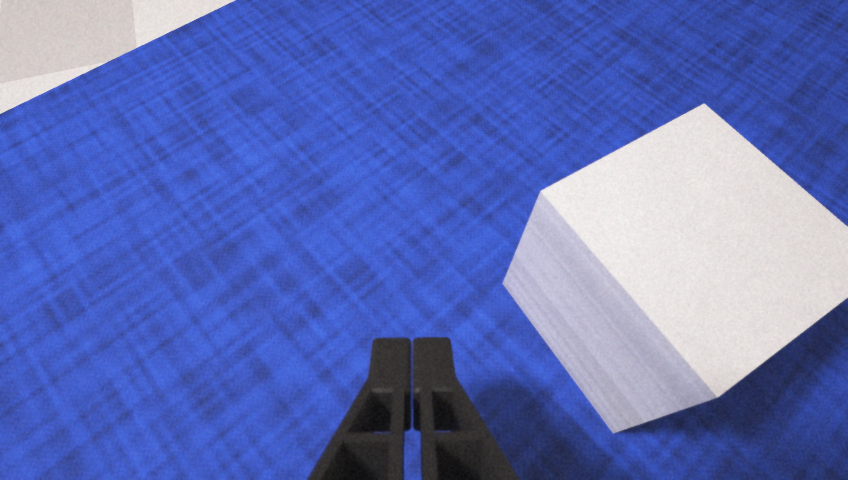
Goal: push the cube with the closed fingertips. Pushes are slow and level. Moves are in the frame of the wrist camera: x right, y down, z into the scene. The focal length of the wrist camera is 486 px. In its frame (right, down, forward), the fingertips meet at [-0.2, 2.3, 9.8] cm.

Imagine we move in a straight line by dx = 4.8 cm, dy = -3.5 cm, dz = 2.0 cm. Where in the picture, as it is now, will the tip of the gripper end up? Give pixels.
[610, 191]

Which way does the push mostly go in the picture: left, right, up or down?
right

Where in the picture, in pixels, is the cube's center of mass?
[656, 275]

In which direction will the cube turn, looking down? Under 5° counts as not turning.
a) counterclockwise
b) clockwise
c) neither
b
